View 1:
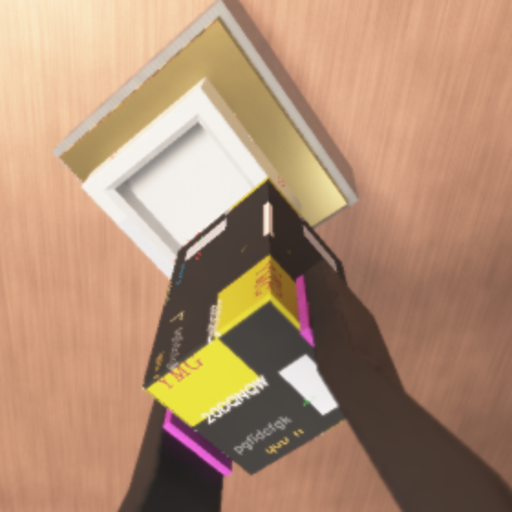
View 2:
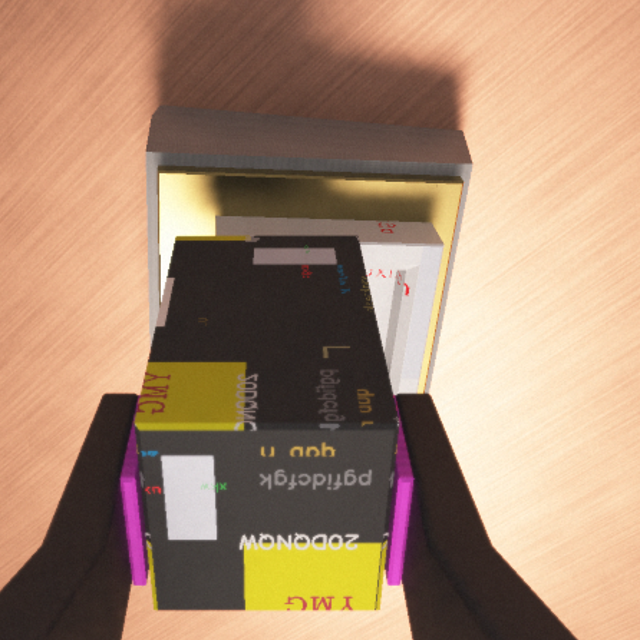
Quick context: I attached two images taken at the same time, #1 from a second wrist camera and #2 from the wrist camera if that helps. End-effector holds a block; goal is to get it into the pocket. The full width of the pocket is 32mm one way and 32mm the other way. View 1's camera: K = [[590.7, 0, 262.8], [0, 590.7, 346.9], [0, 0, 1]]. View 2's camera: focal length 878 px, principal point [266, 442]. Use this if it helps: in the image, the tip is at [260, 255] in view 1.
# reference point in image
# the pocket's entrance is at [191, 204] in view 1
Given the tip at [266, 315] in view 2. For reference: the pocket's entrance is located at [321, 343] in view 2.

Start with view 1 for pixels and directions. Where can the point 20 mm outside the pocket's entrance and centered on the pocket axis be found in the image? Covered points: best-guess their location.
[180, 236]
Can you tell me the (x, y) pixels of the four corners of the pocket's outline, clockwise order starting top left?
[112, 192], [197, 123], [270, 215], [187, 272]
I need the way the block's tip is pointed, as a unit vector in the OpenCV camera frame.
[0.00, -0.58, 0.82]
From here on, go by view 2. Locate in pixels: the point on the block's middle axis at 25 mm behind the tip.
[266, 389]
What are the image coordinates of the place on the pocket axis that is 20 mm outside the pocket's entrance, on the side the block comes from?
[333, 394]
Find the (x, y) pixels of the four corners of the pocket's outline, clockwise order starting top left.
[247, 269], [408, 274], [386, 408], [241, 406]
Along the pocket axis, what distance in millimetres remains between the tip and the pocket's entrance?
20.4 mm
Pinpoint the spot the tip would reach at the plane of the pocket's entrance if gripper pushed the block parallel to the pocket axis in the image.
[260, 268]
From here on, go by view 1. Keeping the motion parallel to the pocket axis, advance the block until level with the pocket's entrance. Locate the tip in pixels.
[264, 221]
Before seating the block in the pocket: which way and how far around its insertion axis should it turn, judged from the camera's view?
clockwise 3°
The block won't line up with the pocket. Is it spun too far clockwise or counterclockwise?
It's spun 3° too far counterclockwise.
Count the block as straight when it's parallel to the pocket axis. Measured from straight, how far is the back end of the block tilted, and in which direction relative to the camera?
3°, toward the camera
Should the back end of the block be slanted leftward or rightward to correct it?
It should be slanted leftward.
